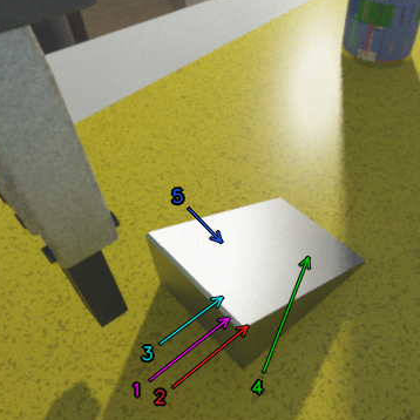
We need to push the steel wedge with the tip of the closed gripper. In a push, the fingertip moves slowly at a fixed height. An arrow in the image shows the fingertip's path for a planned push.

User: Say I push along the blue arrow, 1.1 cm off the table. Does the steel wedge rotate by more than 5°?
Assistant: No.
